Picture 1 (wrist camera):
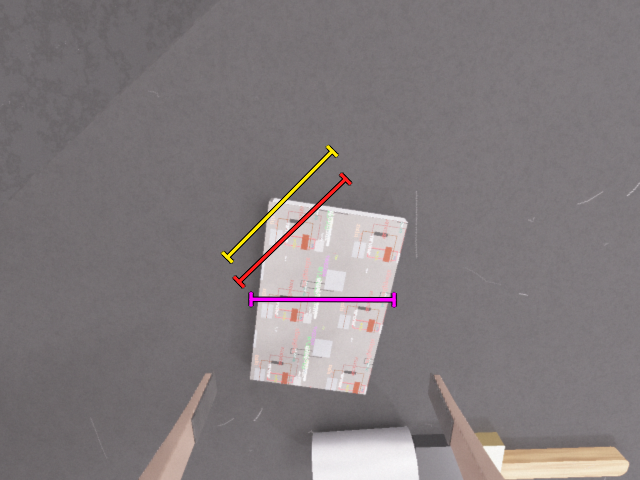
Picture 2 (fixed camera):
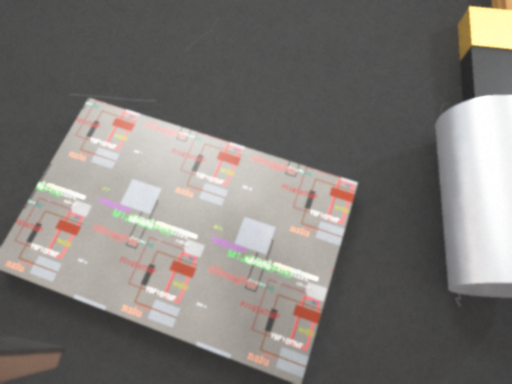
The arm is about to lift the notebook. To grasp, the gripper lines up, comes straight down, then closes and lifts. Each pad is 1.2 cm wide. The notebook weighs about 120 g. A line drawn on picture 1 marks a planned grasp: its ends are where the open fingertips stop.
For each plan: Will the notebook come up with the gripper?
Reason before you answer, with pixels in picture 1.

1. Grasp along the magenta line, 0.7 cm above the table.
Open fingertips: [251, 299] and [394, 299]
Way in: clear.
The fingers overlap it by 0.5 cm from their tips.
Width at the pads: 9.1 cm
Once gripped, the pads press on it about 10° from head-on.
Weight: about 120 g
Center of mass: [322, 303], 0.5 cm horizontally from the middle of where it's gripped
The pads can hold that.
Answer: Yes
